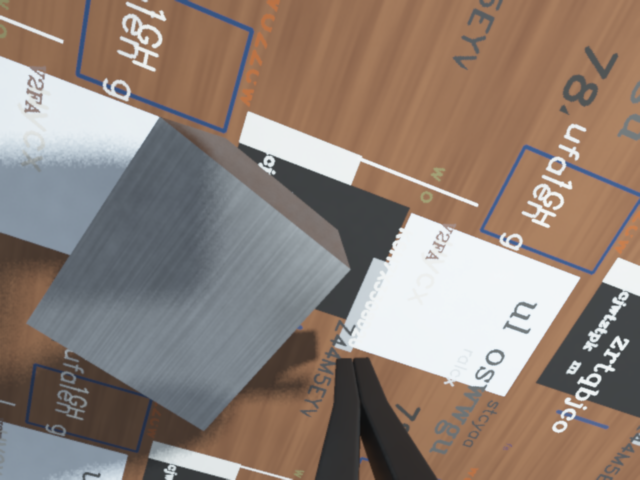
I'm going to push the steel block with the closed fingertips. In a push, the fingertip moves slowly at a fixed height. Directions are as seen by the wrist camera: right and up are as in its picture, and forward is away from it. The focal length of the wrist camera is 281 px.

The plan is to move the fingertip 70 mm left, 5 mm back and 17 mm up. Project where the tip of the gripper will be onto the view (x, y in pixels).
[155, 333]

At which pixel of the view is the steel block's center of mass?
[216, 266]

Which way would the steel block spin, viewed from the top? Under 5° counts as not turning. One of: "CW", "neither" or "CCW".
CW

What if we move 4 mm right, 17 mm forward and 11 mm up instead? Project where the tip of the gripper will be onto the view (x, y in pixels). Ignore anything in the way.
[356, 332]

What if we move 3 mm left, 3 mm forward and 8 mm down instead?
[344, 392]

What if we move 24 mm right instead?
[418, 375]

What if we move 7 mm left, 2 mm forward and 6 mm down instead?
[333, 389]
